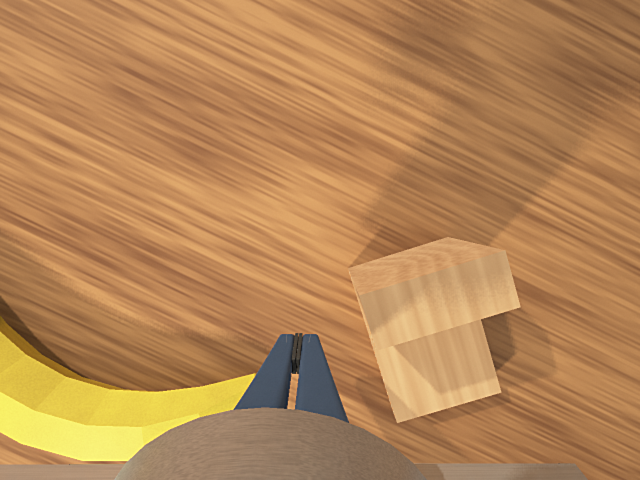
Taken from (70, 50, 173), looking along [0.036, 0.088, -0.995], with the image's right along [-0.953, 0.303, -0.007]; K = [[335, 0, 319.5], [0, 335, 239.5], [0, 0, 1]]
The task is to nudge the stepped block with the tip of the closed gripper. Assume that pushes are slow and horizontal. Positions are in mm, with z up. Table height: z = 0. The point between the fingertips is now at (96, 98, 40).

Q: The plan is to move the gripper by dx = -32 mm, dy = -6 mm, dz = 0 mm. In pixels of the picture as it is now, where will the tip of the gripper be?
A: (369, 302)

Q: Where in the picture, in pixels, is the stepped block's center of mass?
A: (422, 312)

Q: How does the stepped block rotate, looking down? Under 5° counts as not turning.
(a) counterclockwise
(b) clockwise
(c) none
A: b

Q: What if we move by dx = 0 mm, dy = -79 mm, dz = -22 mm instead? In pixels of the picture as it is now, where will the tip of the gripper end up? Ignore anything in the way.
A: (249, 161)

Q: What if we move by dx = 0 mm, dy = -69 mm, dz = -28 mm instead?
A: (258, 184)
